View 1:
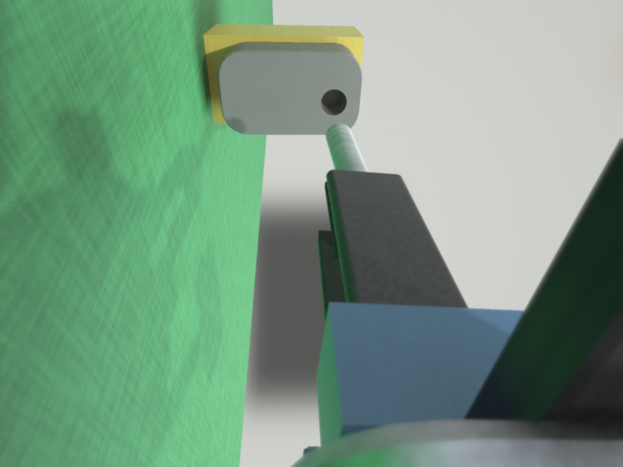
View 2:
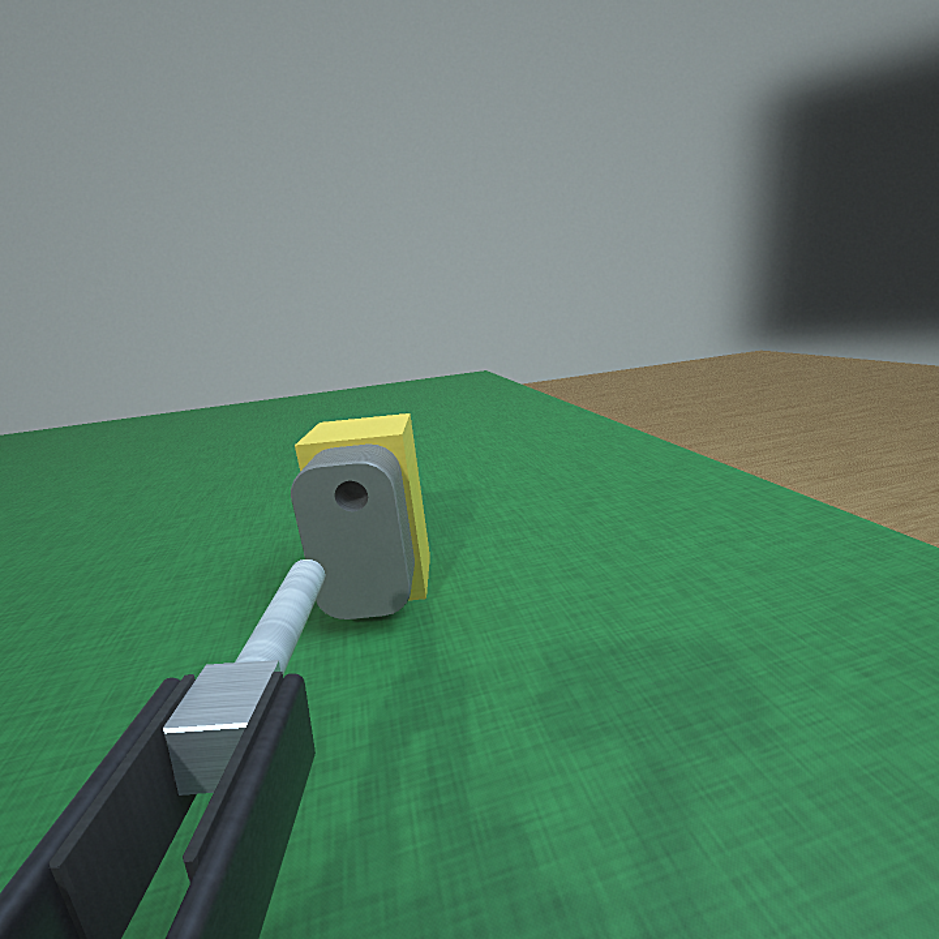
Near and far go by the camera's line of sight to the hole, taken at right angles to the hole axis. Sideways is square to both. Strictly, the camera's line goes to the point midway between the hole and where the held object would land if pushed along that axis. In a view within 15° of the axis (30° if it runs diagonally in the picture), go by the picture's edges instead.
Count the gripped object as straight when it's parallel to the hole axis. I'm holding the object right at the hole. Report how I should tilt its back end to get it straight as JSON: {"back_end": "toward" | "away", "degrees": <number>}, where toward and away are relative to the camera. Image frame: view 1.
{"back_end": "toward", "degrees": 4}
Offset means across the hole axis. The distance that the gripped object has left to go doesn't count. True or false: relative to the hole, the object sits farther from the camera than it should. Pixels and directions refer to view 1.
False
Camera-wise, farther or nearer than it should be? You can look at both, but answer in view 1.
Nearer
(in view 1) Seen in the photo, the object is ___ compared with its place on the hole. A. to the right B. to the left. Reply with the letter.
B
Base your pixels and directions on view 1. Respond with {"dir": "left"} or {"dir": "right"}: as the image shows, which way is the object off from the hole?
{"dir": "left"}
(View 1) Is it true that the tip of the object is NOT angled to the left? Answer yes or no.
no
